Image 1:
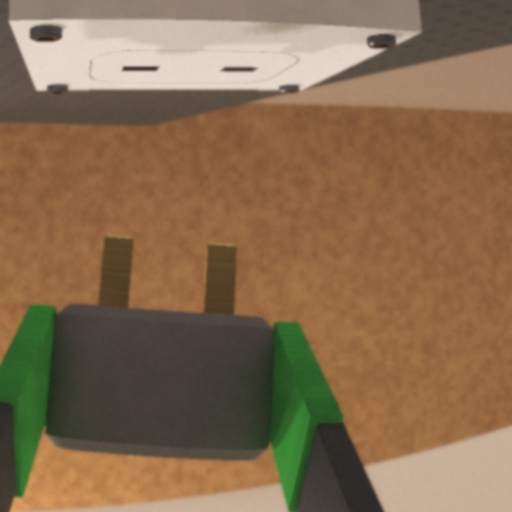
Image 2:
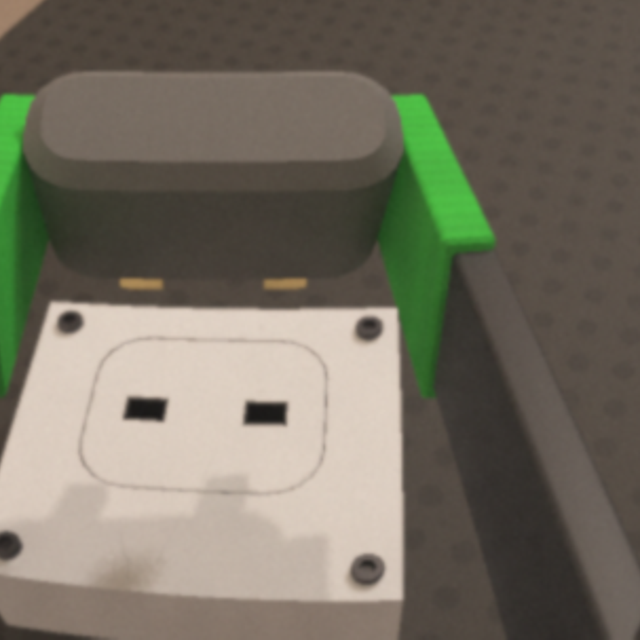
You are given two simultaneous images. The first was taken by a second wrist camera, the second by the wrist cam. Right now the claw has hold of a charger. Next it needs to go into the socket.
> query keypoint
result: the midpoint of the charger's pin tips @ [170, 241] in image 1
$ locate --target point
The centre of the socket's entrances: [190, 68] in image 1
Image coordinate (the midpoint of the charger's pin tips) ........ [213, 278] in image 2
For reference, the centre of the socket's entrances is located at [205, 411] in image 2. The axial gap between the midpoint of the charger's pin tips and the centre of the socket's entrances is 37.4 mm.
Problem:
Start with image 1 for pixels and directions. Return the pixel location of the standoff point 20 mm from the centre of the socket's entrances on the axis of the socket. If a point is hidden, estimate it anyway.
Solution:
[193, 160]

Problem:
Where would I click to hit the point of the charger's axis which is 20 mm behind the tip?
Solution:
[164, 334]

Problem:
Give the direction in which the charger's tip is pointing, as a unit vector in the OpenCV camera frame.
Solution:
[0.07, -0.94, 0.33]

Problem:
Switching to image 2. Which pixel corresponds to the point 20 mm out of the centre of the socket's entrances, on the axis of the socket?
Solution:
[192, 347]

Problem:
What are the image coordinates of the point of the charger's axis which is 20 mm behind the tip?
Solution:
[213, 219]

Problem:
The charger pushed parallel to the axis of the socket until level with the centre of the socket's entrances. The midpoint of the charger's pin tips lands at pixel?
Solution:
[234, 410]

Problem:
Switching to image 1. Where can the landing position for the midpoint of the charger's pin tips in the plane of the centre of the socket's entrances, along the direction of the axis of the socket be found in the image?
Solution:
[166, 69]

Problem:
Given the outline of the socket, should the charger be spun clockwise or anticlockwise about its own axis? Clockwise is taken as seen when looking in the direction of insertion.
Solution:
Clockwise

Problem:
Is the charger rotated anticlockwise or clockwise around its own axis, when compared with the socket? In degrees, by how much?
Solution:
5.5 deg anticlockwise

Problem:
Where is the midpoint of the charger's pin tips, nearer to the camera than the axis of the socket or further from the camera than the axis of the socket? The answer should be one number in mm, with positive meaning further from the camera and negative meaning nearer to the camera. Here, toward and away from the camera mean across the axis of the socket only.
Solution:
-0.3

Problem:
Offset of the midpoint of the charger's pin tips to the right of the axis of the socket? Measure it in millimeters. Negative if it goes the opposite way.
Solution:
-5.3

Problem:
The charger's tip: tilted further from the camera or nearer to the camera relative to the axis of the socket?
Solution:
Further

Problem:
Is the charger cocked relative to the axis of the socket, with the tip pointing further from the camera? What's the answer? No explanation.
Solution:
Yes

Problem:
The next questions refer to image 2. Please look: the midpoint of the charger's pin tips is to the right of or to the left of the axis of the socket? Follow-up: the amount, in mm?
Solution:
5.3 mm right

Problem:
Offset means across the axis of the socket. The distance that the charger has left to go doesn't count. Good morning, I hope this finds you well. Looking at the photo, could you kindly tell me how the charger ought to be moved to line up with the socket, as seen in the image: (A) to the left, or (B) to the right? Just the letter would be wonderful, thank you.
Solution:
A
